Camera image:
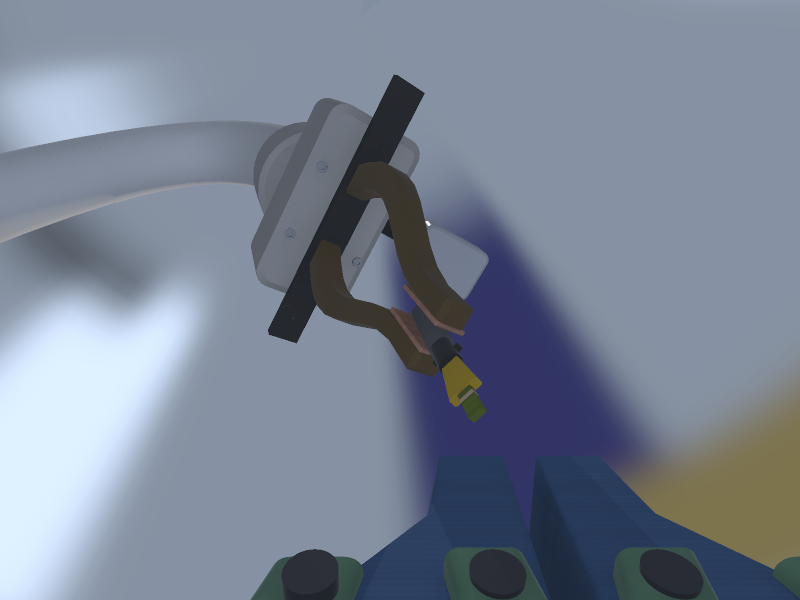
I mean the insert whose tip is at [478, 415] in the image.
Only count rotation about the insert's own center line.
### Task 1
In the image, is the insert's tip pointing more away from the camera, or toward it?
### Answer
toward
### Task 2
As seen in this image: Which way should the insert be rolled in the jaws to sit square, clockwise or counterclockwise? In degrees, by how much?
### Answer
counterclockwise, 17.8 deg
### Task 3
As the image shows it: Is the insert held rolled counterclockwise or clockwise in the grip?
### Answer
clockwise
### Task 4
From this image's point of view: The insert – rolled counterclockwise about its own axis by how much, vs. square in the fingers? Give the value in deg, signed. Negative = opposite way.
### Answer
-17.8
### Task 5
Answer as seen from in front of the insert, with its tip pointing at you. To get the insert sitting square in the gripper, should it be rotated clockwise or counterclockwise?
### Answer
counterclockwise
